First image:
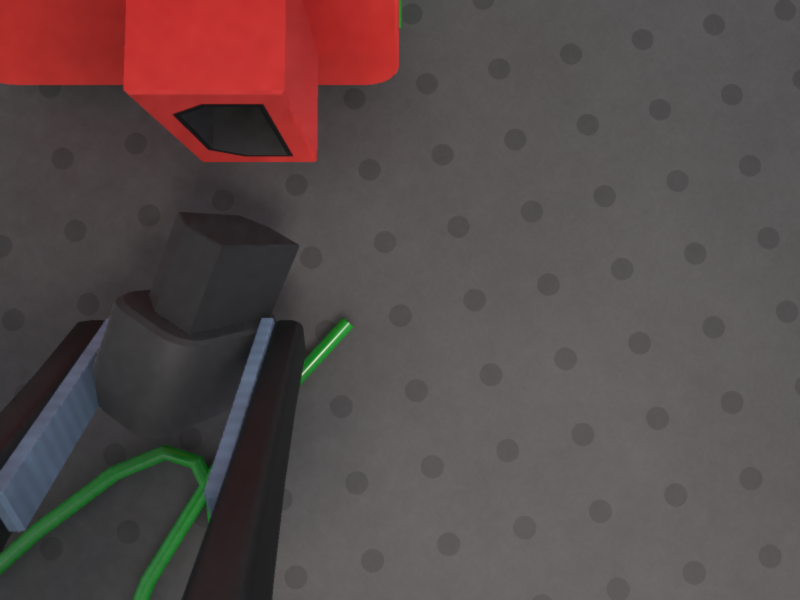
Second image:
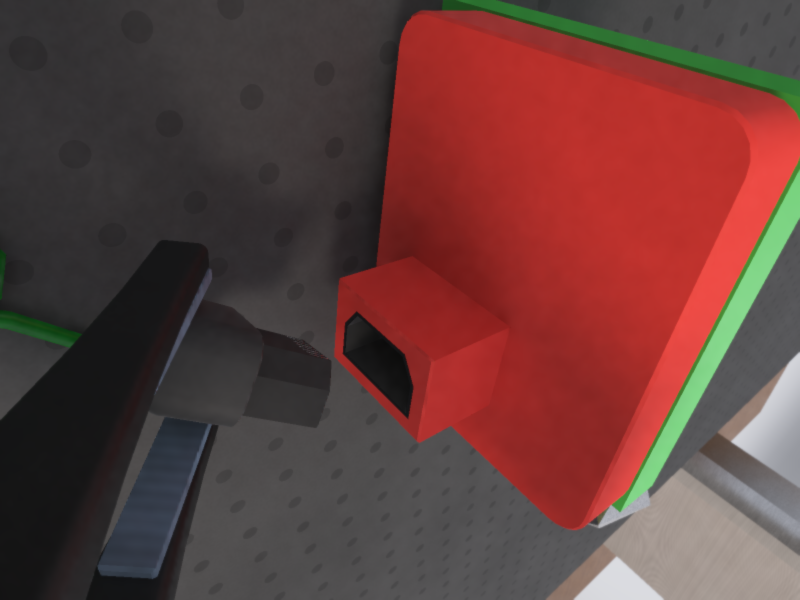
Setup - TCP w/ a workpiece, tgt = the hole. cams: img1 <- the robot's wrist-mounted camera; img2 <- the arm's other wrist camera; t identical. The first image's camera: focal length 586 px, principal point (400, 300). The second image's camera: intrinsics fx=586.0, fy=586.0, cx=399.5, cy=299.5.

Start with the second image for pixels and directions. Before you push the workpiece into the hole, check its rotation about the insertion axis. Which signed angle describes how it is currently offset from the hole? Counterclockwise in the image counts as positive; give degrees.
+20°

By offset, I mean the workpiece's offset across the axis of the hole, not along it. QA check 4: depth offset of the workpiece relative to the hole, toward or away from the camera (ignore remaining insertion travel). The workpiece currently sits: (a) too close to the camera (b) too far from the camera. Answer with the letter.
b

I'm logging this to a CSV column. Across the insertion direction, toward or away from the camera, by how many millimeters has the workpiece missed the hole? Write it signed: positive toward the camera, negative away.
-1

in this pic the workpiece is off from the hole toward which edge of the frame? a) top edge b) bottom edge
a

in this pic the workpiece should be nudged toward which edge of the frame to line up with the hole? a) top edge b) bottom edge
b

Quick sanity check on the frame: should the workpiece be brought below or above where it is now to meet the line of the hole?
Below

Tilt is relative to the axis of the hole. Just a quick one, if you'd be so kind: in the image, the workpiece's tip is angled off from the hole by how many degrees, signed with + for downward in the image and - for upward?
+31°

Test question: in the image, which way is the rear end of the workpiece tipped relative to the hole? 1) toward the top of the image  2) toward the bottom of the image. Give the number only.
1
